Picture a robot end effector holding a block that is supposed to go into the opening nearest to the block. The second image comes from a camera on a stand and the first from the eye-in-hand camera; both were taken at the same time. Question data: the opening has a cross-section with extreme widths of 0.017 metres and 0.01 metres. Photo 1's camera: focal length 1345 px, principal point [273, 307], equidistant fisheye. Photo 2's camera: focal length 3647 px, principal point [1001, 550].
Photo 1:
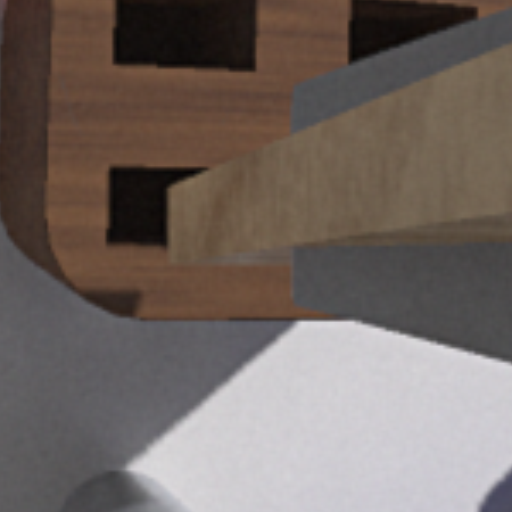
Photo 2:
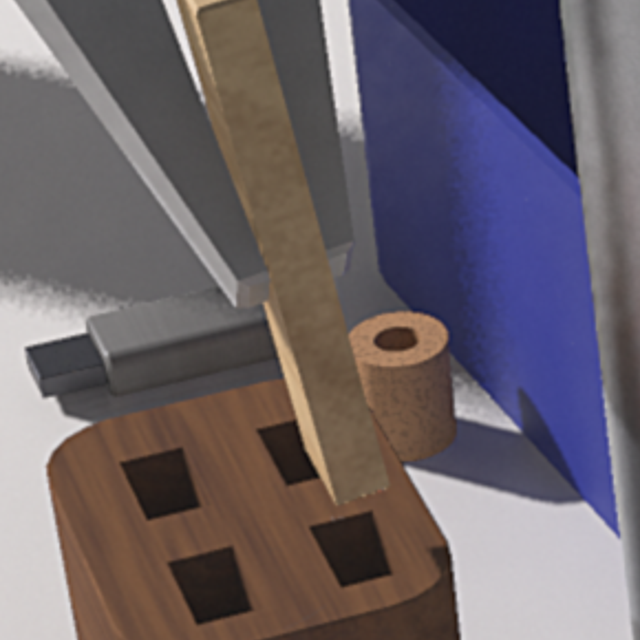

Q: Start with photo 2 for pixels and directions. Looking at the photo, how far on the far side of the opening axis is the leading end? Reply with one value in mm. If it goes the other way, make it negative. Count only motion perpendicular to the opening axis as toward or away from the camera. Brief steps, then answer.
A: Photo 2: leading end at [348, 470], opening at [356, 548]
Photo 1: leading end at [236, 227], opening at [179, 210]
Let g be the gap along the axis, d the offset away from photo 2's camera, and s the offset to the right in photo 2
s ≈ 0.2 mm
In photo 2 it looks 11.5 mm out along the axis: 0.82 g + 0.58 d = 11.5
In photo 1 it looks 6.4 mm out along the axis: 0.25 g + 0.97 d - 0.01 s = 6.4
Solving: g = 11.4 mm, d = 3.7 mm
Final answer: 3.7
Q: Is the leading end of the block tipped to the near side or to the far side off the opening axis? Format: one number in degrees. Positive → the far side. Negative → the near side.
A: 4
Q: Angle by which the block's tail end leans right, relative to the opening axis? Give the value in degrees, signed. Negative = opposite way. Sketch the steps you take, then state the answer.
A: Leading end at [348, 470]
50 mm back along its center line: [270, 192]
If it were straight, that would be at [311, 174]
The difference has a component of 43.2 px left
At about 7.36 px/mm, that's 43.2 / 7.36 = 5.9 mm
Its tail end leans asin(5.9 / 50) = 7° that way, so its leading end points right
Final answer: -7
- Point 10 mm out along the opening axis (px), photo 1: [201, 215]
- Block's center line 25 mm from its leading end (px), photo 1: [305, 211]
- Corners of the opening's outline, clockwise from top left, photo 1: [108, 165], [251, 169], [248, 254], [105, 252]
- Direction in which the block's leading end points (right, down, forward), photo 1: [-0.27, 0.00, 0.96]
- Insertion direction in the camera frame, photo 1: [-0.30, -0.13, 0.94]
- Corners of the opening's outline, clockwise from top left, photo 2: [307, 526], [372, 510], [406, 571], [340, 588]
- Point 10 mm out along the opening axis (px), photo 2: [349, 493]
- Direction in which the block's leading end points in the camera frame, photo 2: [0.10, 0.75, 0.65]
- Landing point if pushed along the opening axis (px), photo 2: [356, 534]
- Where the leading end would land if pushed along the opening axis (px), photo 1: [209, 220]
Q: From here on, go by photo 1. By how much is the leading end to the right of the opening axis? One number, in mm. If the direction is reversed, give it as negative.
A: 3.5
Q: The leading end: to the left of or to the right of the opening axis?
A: Right
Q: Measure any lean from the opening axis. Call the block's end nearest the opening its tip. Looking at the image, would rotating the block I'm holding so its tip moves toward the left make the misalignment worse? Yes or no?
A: No
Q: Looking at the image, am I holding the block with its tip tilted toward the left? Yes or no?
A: No
